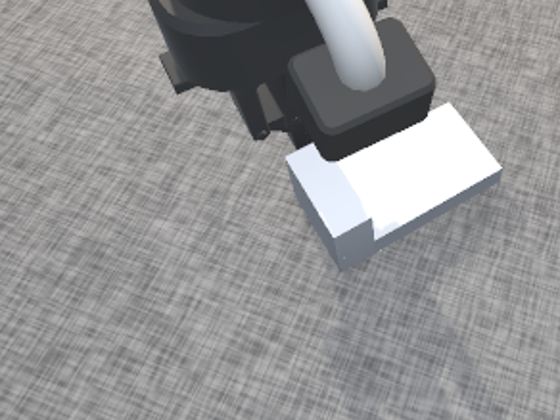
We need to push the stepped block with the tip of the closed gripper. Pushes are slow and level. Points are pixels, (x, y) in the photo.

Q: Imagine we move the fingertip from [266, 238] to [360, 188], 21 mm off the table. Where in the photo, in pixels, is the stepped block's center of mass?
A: [380, 186]

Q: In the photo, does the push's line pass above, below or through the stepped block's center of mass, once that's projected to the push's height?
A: Through it

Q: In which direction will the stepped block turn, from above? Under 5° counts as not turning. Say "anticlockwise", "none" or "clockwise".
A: none
